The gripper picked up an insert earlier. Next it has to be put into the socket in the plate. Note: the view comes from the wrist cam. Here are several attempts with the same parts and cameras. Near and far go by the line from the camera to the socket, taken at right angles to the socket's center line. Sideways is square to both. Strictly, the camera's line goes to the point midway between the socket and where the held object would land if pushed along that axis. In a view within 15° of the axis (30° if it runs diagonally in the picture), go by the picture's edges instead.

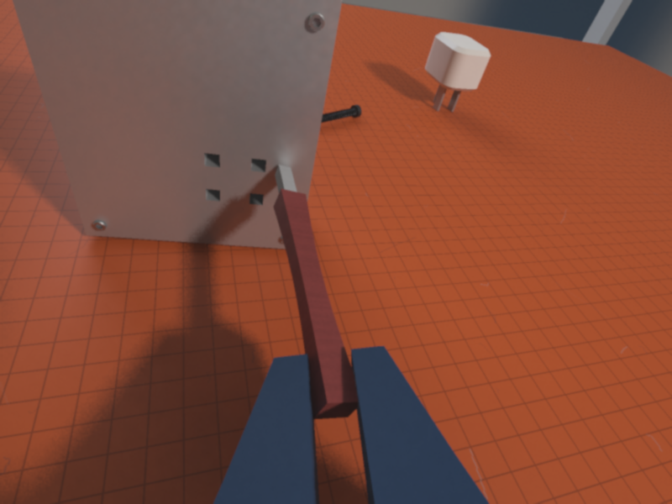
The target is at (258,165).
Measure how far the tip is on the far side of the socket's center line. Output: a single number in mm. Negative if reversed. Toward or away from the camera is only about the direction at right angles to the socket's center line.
+1

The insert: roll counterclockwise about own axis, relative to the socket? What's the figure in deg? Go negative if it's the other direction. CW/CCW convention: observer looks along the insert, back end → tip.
-14

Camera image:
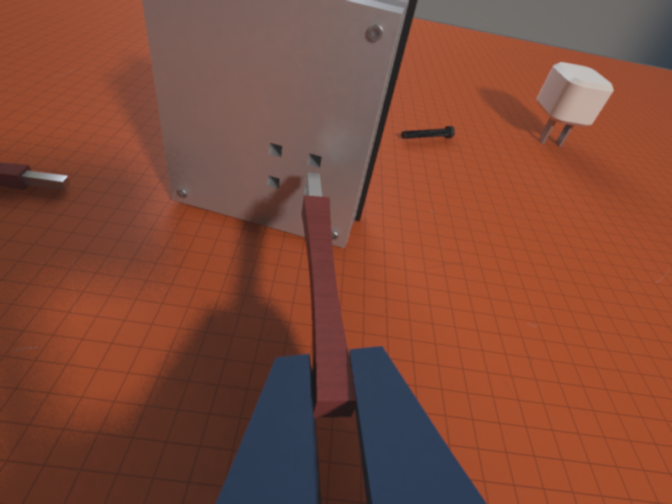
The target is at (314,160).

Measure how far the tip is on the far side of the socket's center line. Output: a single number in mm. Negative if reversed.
+1

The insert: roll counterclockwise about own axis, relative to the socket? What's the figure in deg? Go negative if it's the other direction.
0

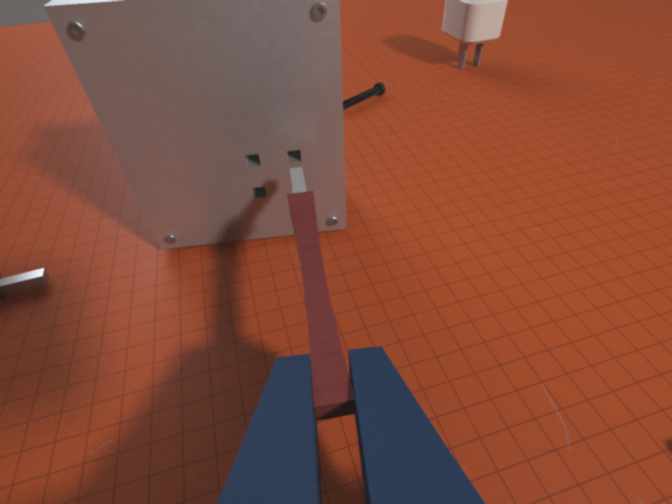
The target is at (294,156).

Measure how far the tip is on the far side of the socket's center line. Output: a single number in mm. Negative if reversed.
0

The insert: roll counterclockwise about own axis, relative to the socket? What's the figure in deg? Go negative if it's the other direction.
0

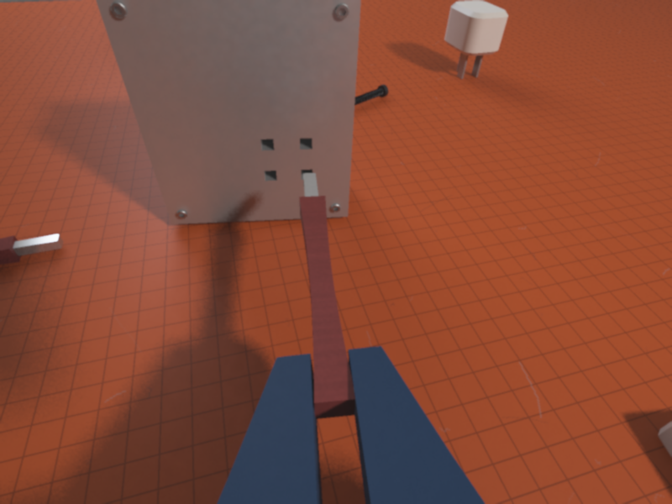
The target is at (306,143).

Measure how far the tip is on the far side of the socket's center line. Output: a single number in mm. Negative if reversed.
0

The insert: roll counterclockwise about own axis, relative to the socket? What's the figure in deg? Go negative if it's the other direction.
0

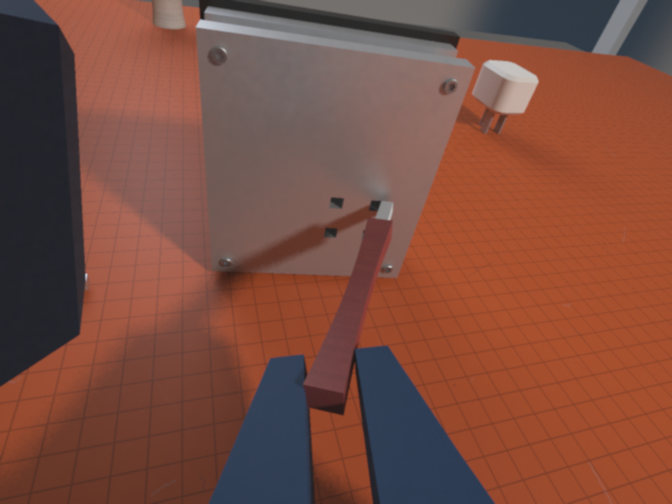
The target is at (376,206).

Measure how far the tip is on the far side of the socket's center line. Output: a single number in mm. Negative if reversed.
0

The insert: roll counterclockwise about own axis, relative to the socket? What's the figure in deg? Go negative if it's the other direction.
+10

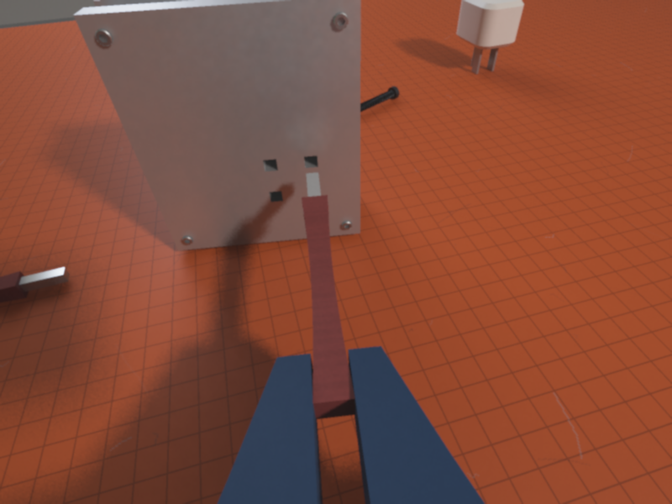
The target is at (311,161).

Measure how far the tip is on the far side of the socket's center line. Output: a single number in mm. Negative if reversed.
0

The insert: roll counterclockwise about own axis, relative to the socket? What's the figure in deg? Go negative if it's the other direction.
0

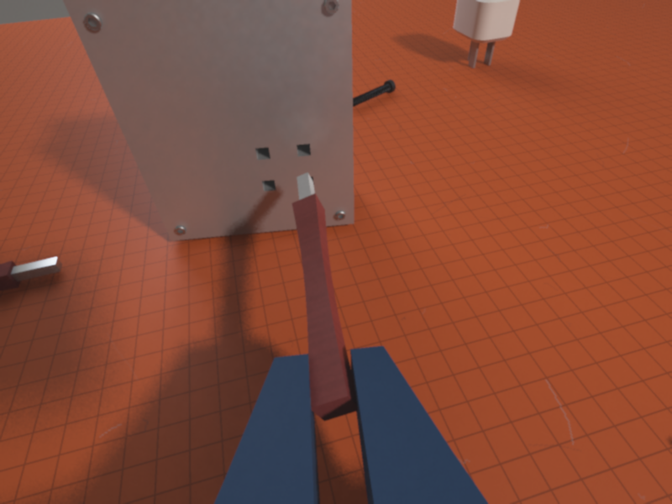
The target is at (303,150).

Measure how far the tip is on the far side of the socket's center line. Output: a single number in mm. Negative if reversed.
+3

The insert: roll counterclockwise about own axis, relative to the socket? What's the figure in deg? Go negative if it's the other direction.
+20

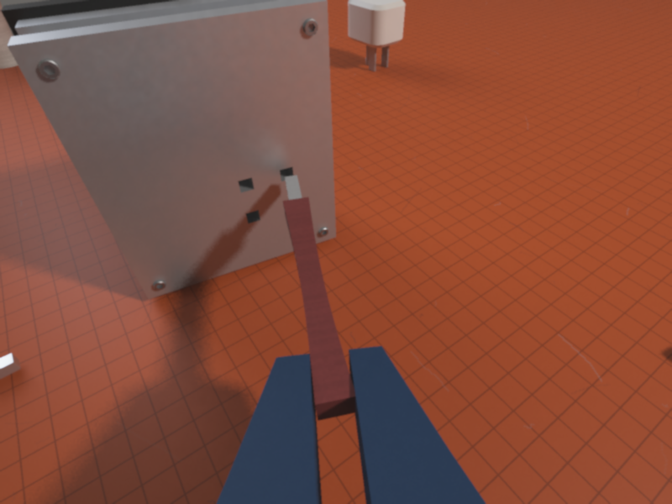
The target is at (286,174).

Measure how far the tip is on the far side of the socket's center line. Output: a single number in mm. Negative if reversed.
0

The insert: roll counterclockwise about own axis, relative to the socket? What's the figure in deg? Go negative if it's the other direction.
+1
